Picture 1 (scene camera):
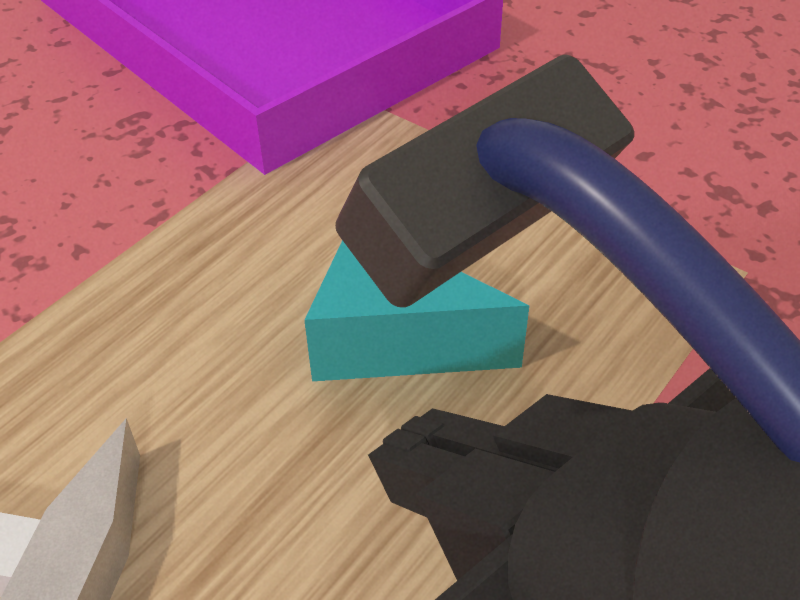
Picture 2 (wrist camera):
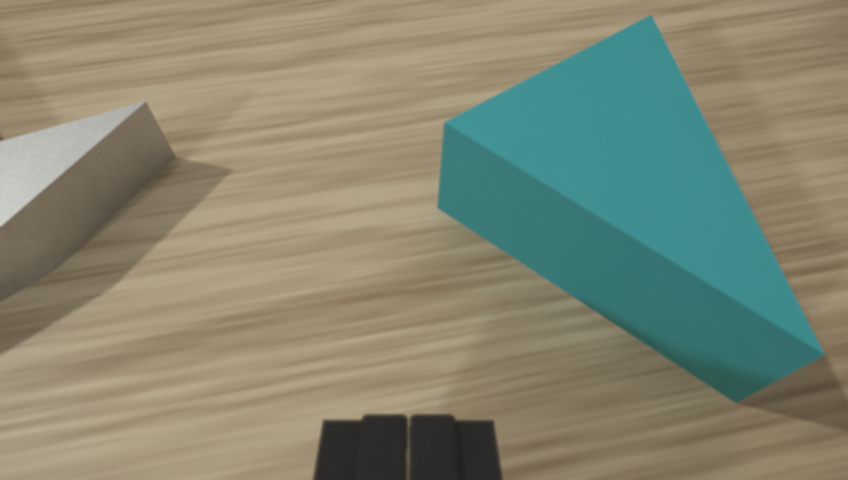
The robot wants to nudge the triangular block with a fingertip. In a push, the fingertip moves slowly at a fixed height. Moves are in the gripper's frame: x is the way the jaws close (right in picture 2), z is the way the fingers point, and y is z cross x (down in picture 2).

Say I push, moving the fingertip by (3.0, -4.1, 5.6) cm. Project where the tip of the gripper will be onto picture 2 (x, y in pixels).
(557, 113)

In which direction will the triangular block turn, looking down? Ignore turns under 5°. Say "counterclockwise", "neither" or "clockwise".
clockwise
